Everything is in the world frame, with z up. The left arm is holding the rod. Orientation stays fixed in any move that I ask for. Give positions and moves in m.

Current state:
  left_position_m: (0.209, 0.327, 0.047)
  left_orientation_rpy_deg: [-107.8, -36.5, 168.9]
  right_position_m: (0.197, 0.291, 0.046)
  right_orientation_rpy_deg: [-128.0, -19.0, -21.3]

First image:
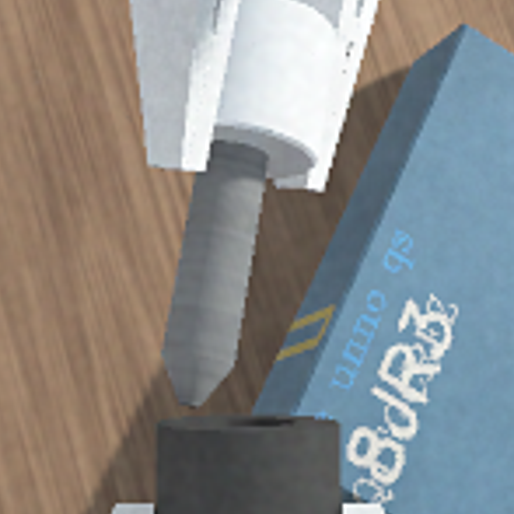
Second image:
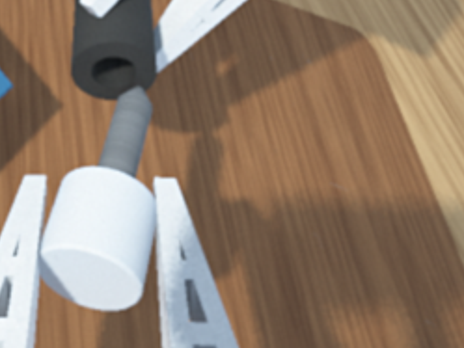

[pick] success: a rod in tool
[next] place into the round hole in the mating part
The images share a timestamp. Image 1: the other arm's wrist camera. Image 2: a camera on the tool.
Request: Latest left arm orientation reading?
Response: [-107.8, -36.5, 168.9]
